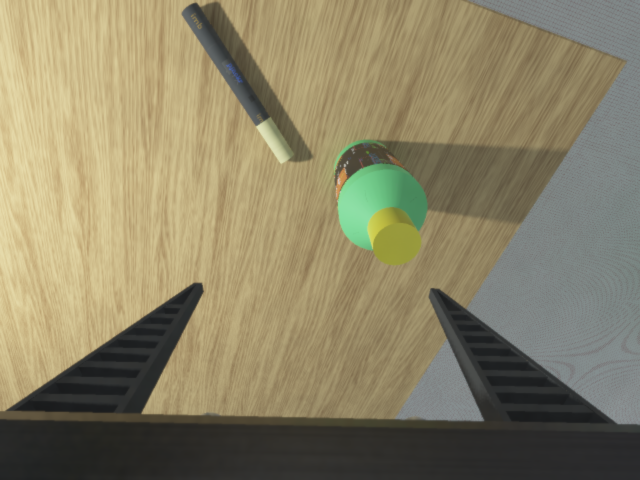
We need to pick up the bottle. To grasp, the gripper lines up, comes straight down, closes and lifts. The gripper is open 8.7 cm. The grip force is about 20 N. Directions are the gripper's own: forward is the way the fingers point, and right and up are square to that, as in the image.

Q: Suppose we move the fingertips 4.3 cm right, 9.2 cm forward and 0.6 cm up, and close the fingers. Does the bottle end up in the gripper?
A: No.

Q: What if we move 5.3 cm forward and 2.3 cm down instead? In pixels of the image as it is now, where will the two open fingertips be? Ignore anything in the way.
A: (240, 264) and (393, 267)

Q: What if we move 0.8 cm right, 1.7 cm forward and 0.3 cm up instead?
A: (233, 257) and (436, 262)
